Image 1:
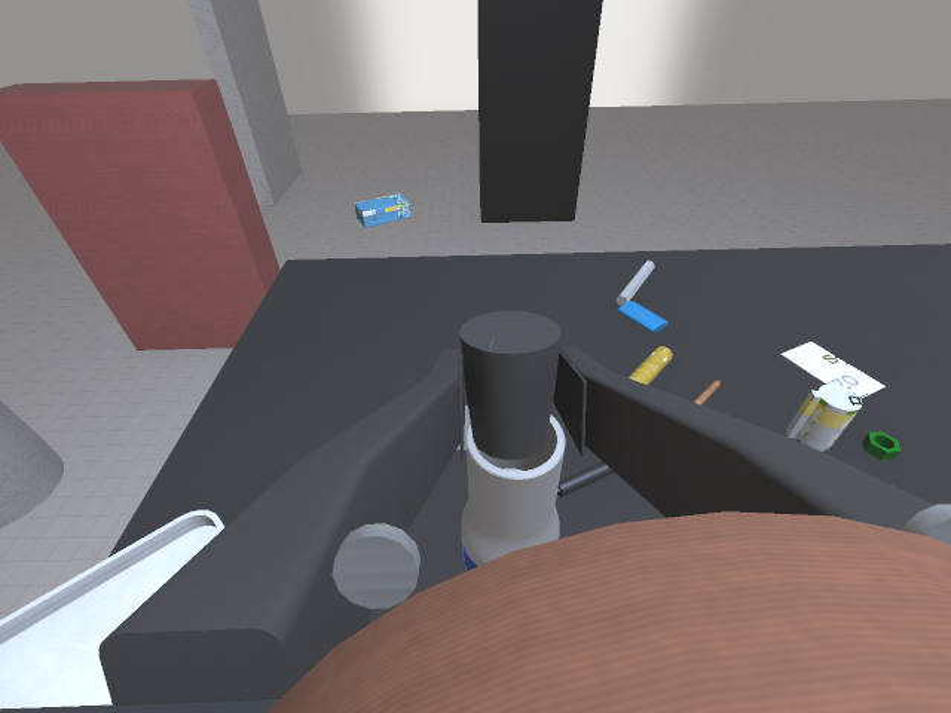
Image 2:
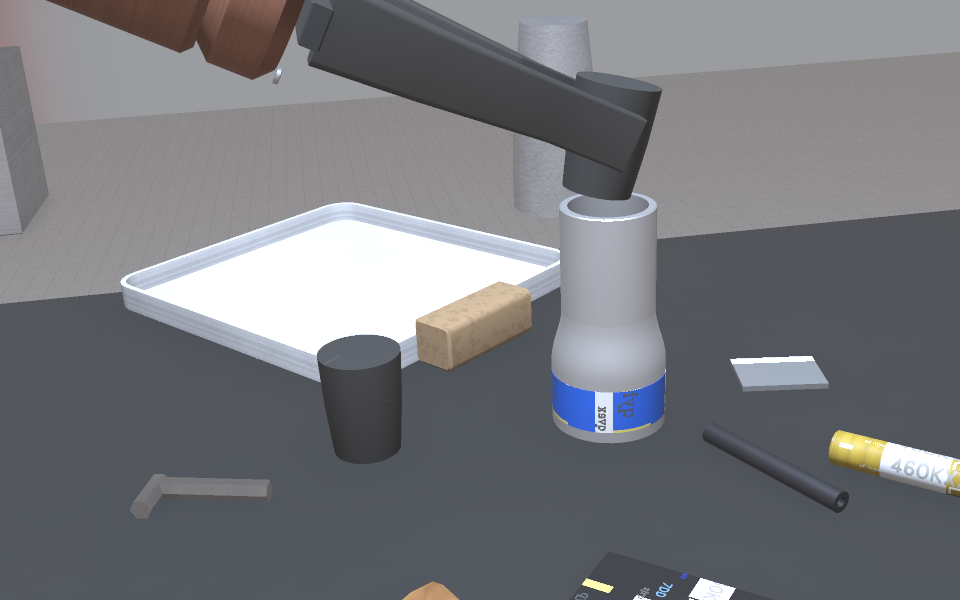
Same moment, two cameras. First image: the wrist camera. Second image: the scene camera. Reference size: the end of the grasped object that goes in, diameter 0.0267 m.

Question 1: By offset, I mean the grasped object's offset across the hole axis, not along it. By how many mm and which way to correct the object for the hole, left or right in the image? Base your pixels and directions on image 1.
2.0 mm right
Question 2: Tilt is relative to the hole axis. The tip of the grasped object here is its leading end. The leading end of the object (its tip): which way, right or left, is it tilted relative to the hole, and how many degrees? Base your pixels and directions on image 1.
Right, 2°
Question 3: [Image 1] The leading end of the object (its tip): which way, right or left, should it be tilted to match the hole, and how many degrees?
Left, 2°
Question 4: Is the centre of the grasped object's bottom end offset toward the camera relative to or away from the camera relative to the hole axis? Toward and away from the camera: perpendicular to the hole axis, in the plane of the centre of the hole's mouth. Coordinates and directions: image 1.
toward
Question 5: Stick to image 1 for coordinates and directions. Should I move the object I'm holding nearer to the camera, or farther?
I should move it farther.
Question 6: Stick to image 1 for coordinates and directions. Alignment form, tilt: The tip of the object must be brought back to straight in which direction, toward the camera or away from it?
The tip must be brought back 12° away from the camera.
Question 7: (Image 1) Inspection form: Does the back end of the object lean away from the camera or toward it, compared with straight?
The back end leans 12° away from the camera.
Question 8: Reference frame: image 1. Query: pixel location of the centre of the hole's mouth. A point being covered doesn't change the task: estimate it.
(515, 436)
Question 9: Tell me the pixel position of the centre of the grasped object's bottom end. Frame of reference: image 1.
(509, 435)
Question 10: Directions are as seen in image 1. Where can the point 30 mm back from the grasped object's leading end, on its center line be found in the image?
(509, 351)
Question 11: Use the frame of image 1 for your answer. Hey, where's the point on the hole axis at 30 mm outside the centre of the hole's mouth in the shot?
(519, 369)
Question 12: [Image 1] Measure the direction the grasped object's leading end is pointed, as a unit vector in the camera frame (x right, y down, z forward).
[0.03, 0.88, 0.47]
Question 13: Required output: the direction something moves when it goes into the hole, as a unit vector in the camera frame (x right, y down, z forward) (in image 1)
[0.02, 0.76, 0.65]
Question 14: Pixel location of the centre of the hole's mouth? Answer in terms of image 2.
(607, 204)
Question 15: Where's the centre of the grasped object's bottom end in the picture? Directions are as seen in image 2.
(596, 190)
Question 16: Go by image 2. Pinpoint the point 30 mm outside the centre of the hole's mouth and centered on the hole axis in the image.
(607, 116)
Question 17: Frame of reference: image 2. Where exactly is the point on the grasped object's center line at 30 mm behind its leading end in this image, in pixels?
(615, 101)
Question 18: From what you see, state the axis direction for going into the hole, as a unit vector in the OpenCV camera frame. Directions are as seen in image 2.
[0.04, 0.92, 0.38]
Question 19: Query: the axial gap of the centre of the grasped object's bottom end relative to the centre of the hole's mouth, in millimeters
4.7 mm
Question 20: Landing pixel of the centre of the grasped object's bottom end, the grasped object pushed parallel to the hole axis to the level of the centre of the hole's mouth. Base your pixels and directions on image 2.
(596, 203)
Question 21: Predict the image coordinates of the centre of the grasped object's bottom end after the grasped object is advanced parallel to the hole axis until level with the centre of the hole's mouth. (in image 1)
(508, 444)
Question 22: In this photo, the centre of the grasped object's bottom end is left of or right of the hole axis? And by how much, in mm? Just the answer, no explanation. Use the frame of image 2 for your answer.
left, 3.8 mm
